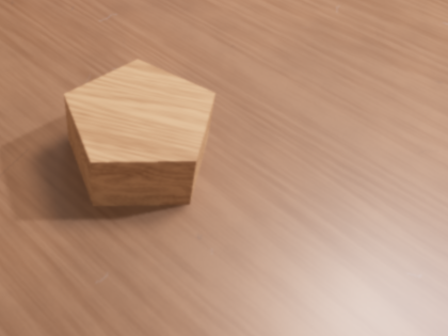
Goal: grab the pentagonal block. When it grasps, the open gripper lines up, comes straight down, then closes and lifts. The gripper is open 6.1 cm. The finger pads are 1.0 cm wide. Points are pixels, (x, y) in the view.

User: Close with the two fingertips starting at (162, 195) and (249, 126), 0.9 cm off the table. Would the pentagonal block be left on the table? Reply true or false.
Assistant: true
